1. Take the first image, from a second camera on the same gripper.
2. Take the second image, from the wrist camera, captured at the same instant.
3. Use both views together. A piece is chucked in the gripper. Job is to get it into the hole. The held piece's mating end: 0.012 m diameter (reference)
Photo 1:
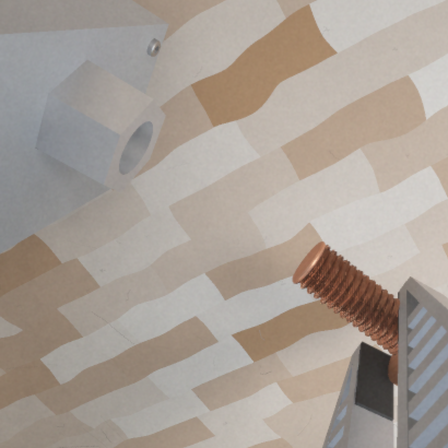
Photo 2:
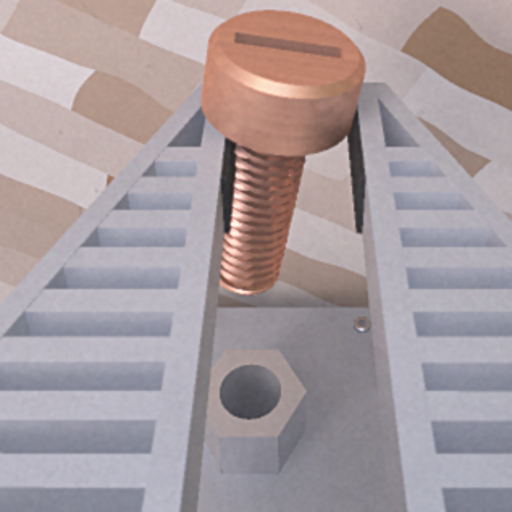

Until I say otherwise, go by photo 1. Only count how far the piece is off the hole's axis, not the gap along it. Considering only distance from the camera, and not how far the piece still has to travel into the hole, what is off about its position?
It is too close to the camera

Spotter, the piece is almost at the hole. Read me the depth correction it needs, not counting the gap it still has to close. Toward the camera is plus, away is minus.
-4.5 mm

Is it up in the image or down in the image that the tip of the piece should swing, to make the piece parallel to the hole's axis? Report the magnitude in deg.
8° down

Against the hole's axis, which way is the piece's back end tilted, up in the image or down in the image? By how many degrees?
8° down

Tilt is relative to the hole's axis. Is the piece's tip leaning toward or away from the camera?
It's leaning toward the camera.

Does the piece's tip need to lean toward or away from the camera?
It needs to lean away from the camera.

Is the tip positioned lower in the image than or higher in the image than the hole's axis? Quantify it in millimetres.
3.0 mm lower
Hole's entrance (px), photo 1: [136, 148]
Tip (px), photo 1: [306, 260]
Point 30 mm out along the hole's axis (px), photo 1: [263, 221]
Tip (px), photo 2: [245, 270]
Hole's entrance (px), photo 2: [250, 391]
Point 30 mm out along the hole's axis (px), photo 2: [245, 294]
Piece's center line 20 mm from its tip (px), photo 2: [262, 181]
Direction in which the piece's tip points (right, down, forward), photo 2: [-0.17, 0.83, 0.53]
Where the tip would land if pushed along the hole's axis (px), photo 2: [252, 415]
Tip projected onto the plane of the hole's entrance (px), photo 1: [122, 157]
